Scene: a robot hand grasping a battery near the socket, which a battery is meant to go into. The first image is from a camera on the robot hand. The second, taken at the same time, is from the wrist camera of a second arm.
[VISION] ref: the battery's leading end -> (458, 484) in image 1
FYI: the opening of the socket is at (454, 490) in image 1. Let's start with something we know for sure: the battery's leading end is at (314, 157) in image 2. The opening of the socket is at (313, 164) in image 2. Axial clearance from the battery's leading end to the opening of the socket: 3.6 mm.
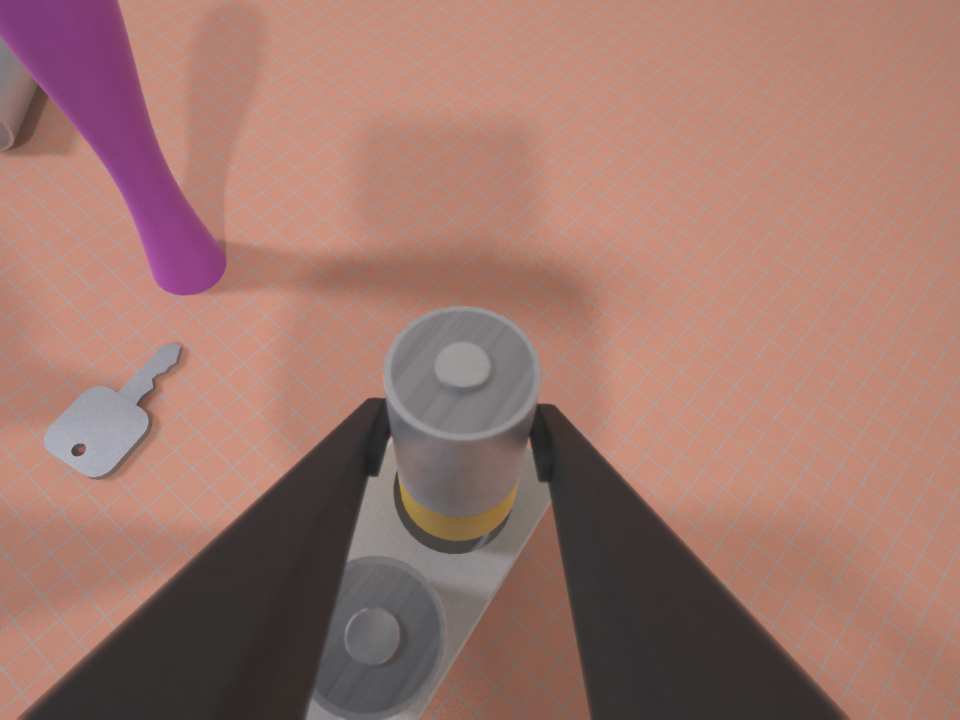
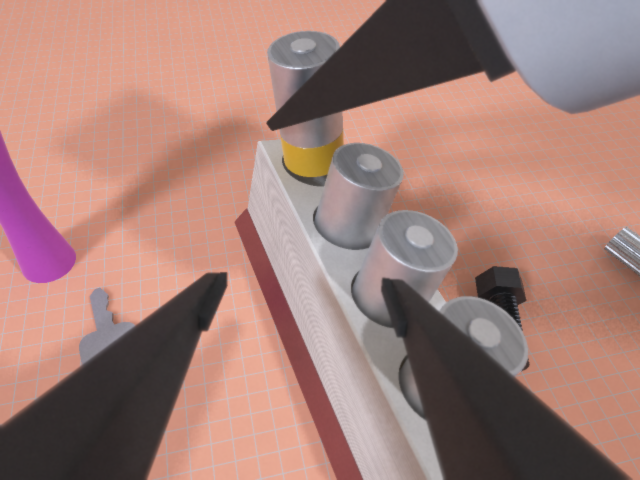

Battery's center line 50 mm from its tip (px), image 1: (462, 368)
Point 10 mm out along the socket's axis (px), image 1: (464, 483)
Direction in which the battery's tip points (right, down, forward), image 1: [-0.04, 0.53, 0.84]
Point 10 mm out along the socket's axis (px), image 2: (318, 146)
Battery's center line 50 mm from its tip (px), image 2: (303, 47)
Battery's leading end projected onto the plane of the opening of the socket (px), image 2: (312, 163)
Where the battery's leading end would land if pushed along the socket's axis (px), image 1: (455, 487)
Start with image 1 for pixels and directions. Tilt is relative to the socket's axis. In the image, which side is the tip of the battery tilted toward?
Right
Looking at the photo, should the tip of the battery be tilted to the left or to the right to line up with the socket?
To the left.
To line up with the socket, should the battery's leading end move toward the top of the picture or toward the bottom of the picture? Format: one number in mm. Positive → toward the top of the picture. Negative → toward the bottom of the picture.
-1
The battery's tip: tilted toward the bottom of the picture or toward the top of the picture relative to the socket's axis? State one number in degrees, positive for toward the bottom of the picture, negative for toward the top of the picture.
12
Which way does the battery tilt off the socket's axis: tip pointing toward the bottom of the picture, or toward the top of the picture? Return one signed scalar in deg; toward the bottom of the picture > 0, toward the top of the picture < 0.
12
